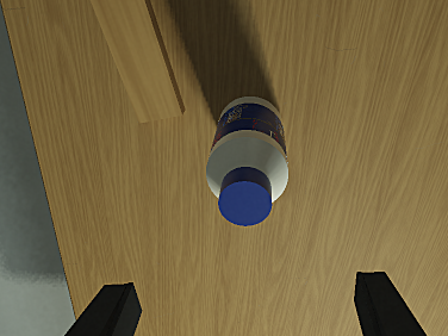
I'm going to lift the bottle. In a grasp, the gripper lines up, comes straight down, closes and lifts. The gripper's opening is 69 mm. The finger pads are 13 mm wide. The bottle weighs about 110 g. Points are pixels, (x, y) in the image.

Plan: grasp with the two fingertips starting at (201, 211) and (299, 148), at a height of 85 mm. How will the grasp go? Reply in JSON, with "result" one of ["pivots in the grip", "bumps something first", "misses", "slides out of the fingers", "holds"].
{"result": "holds"}
